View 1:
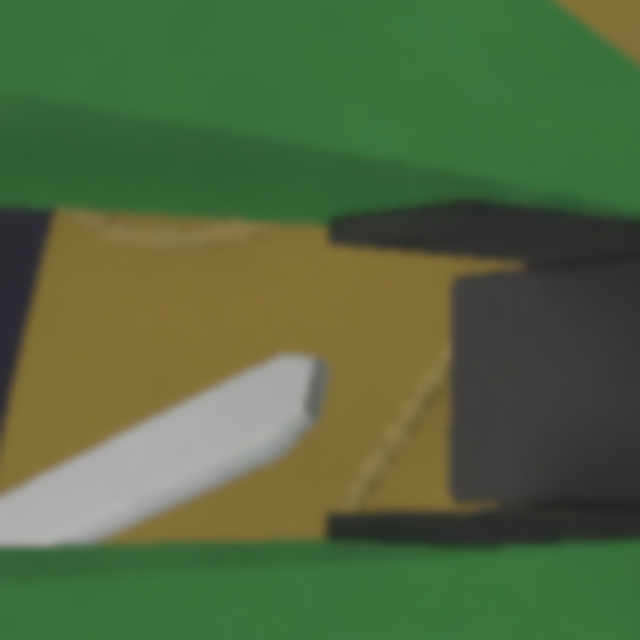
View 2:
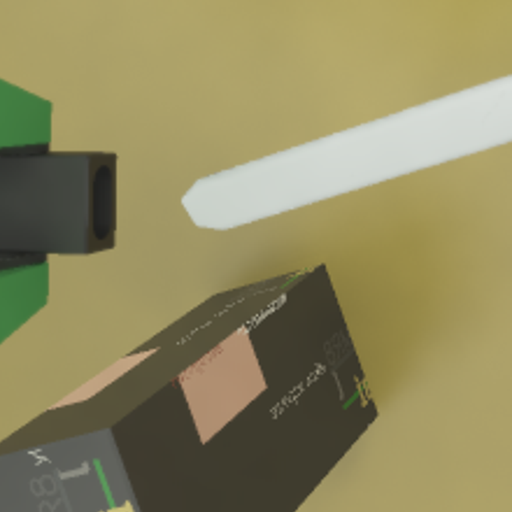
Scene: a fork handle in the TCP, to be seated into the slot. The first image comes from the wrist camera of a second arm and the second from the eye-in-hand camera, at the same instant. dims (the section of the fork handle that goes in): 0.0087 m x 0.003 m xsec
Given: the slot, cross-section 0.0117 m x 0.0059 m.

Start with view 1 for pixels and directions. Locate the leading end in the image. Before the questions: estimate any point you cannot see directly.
x=316, y=389
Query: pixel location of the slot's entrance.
x=504, y=391
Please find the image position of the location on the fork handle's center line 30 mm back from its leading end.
x=83, y=500
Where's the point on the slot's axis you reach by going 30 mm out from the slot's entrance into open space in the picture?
x=305, y=400
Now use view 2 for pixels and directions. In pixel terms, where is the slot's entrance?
x=102, y=202
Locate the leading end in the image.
x=192, y=211
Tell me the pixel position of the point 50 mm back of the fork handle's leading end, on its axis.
x=470, y=121
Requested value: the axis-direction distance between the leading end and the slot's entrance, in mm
17.7 mm
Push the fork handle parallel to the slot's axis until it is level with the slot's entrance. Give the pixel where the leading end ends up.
x=84, y=208
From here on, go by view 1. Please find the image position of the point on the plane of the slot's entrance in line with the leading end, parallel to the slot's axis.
x=437, y=382
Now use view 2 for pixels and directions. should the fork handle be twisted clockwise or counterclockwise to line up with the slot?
clockwise
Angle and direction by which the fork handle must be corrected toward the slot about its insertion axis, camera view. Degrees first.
27° clockwise
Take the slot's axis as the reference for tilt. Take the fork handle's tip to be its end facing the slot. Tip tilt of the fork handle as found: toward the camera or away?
As found, the tip is tilted 18° away from the camera.
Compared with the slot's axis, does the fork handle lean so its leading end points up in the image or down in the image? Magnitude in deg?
Down, 15°
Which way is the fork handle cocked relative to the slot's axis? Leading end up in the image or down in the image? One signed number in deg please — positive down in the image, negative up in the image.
15
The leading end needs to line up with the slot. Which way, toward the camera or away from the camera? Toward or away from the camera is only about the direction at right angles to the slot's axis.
Away
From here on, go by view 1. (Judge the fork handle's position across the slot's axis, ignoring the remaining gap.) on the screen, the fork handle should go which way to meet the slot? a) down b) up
a
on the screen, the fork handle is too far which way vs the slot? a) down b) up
b
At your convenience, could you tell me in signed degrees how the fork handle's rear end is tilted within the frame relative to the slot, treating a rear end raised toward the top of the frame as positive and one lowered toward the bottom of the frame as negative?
-15°
